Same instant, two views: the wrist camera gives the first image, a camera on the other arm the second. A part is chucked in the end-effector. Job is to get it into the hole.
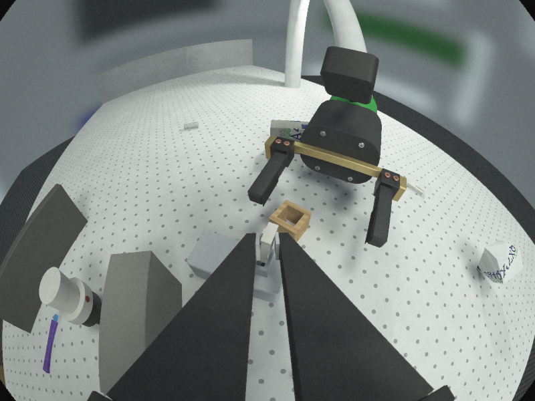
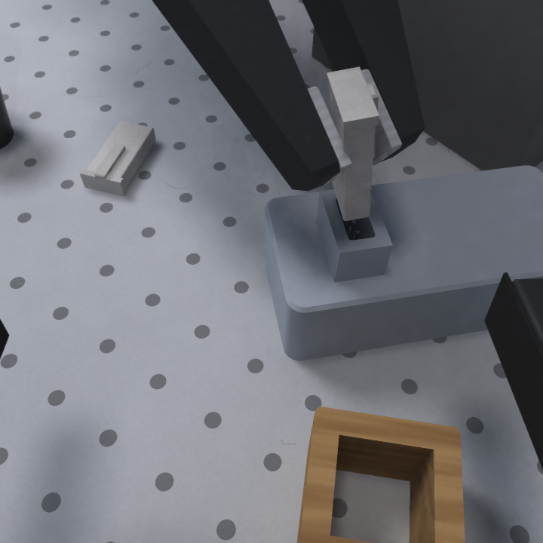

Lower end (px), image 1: (265, 254)
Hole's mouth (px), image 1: (262, 258)
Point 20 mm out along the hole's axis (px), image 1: (262, 242)
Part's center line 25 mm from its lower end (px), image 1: (269, 234)
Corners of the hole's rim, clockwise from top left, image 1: (261, 249), (269, 251), (264, 266), (255, 264)
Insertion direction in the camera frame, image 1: [0.01, 0.70, 0.72]
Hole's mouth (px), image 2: (354, 217)
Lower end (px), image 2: (350, 198)
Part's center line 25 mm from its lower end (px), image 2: (351, 101)
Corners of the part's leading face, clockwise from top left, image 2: (331, 180), (356, 176), (370, 217), (343, 222)
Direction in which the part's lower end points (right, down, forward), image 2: [0.10, 0.56, 0.82]
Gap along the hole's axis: 6.1 mm
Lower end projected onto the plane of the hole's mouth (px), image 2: (346, 217)
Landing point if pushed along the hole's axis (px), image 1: (265, 258)
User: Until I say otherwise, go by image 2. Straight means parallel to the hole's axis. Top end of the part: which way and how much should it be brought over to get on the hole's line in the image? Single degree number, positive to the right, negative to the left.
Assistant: 6°
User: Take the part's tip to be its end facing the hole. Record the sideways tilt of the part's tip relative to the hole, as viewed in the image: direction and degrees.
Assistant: Right, 6°
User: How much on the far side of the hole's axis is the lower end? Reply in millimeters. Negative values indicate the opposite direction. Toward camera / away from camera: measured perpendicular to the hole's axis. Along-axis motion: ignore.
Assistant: -0.6
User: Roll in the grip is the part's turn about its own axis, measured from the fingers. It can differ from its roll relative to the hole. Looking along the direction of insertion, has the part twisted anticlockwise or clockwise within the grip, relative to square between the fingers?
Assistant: clockwise
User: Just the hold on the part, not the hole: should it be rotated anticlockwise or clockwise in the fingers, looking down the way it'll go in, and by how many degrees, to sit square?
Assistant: Anticlockwise, 20°
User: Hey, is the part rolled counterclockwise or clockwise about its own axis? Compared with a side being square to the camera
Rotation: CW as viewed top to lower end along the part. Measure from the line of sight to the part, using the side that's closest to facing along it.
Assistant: Counterclockwise
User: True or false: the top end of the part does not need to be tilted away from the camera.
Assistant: False
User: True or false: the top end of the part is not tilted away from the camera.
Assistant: True
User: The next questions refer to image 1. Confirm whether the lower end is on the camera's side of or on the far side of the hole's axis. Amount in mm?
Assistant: Camera's side, 0.7 mm
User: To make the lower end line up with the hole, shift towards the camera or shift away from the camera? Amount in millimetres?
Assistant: Away, 0.7 mm
